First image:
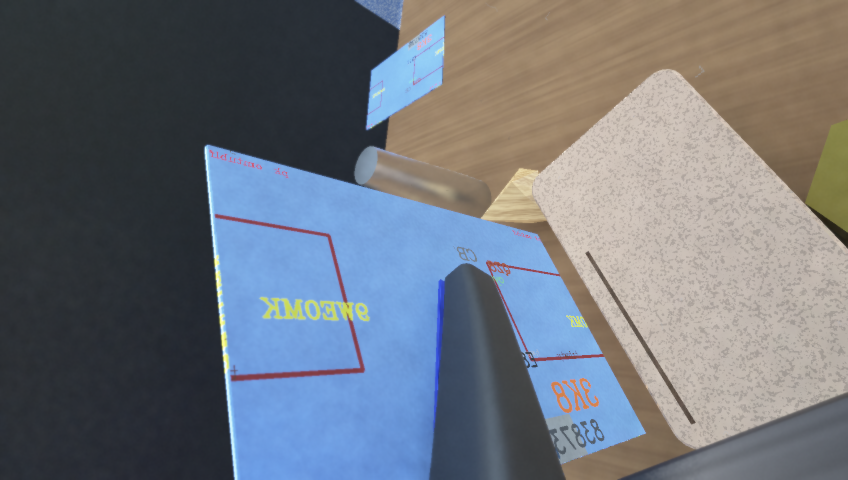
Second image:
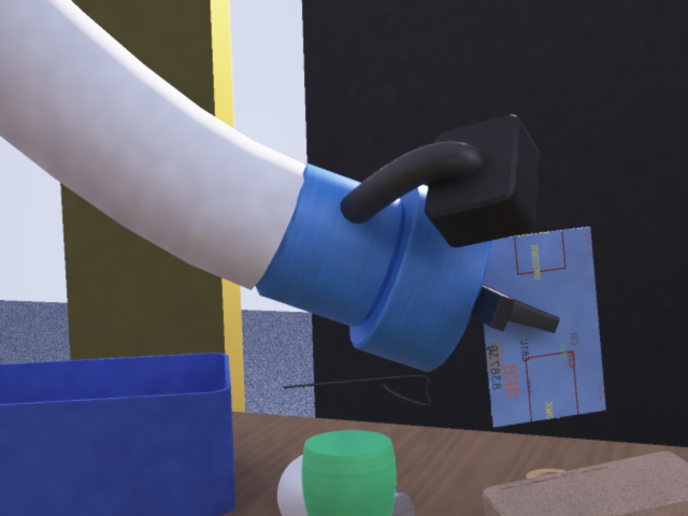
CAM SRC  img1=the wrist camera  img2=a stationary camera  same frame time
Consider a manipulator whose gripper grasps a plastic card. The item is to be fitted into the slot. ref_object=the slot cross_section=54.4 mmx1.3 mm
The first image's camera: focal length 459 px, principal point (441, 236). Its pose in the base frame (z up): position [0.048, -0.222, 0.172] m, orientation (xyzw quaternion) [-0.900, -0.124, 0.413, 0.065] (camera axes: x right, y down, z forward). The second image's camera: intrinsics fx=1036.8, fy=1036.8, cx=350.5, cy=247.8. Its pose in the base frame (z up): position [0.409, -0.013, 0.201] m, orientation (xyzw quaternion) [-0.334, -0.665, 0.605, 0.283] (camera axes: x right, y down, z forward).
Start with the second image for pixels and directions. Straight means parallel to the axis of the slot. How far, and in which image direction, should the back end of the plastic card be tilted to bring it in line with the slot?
2° to the left
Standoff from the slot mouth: 28.4 mm
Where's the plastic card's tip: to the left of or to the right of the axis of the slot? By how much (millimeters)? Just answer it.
Right, 2.5 mm
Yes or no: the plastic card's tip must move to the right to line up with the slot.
No
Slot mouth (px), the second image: (552, 478)
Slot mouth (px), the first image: (634, 329)
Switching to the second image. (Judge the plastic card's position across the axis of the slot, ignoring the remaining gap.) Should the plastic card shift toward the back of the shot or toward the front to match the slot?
Toward the front
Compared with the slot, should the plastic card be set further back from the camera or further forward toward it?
Further forward
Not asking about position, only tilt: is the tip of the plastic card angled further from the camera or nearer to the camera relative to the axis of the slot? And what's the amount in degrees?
Nearer, 1 degree
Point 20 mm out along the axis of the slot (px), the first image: (604, 331)
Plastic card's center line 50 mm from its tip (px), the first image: (439, 316)
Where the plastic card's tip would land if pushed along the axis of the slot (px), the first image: (629, 321)
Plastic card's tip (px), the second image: (549, 418)
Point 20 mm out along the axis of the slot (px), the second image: (546, 437)
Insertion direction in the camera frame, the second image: [0.15, 0.98, 0.13]
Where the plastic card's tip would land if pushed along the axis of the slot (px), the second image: (557, 477)
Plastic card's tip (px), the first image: (584, 322)
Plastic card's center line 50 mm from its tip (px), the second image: (540, 312)
